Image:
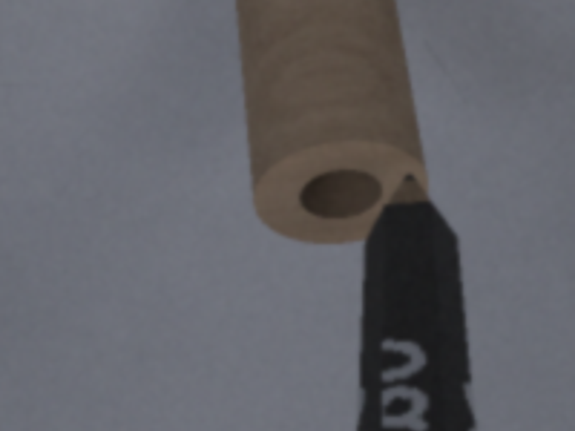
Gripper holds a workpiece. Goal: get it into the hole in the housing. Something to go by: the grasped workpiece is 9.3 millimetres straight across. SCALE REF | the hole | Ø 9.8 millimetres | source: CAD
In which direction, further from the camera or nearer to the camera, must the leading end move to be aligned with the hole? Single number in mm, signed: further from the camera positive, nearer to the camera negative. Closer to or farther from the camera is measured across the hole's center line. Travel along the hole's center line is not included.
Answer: +9.5
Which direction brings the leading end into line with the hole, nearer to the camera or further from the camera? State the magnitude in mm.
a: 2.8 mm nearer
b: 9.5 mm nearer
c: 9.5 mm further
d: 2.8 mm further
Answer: c
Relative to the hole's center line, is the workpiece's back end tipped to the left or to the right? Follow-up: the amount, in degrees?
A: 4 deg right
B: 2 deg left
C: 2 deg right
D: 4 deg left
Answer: D
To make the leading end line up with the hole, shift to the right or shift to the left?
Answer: left
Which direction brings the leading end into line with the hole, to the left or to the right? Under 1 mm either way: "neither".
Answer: left
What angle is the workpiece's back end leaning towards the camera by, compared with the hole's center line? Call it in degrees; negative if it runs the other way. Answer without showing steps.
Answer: +33
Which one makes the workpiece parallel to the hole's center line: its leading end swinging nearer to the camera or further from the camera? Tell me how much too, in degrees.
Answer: 33 deg nearer
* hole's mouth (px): [341, 194]
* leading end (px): [409, 177]
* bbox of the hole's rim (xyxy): [299, 169, 382, 218]
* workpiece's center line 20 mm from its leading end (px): [411, 256]
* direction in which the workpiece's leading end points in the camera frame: [0.06, -0.26, 0.96]
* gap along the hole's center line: 5.7 mm
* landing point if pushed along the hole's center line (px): [402, 136]
